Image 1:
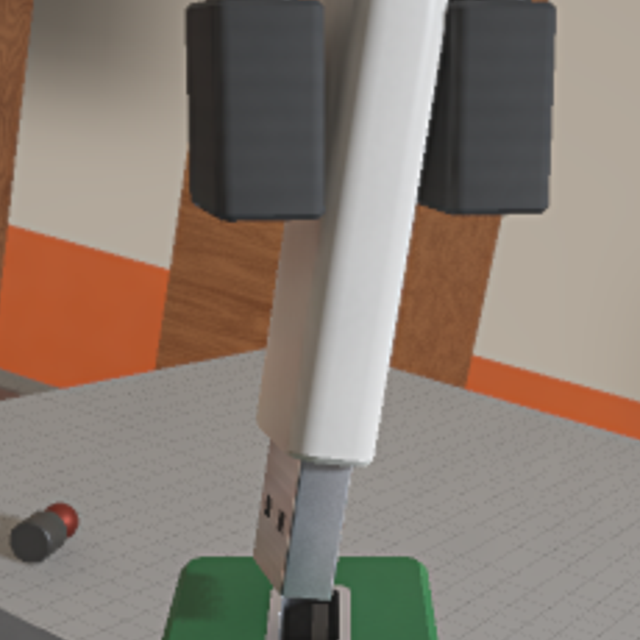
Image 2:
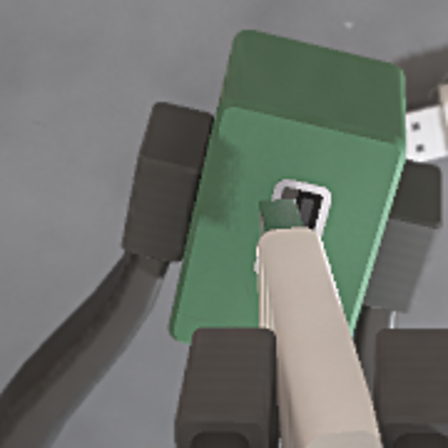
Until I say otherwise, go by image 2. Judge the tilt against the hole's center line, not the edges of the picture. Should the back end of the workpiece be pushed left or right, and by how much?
Left, 10°
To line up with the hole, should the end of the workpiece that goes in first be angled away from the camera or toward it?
toward
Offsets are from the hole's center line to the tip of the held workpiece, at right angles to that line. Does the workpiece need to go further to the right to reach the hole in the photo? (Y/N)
Y
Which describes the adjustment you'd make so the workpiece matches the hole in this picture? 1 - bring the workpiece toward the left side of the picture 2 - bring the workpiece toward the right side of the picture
2
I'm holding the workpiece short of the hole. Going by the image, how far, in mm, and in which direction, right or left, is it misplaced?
1.6 mm, left
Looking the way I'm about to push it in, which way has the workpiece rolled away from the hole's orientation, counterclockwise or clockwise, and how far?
Counterclockwise, 14°.
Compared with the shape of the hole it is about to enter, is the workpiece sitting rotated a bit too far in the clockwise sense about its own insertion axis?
No
